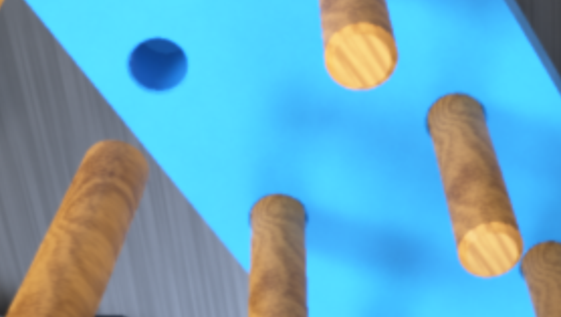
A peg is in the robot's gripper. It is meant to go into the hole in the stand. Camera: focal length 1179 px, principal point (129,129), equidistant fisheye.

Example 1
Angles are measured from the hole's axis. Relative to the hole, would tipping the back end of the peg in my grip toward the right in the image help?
Yes

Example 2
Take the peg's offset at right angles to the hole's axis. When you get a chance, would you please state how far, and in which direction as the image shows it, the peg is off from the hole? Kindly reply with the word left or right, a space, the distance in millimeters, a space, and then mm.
left 2.8 mm

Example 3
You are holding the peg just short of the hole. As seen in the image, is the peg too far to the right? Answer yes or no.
No

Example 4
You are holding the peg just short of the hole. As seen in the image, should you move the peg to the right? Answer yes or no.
Yes
